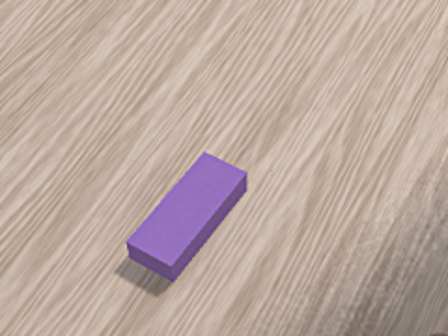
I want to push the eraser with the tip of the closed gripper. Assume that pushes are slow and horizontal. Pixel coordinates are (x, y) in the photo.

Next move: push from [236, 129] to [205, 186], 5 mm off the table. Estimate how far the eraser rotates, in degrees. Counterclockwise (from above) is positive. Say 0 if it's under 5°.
0
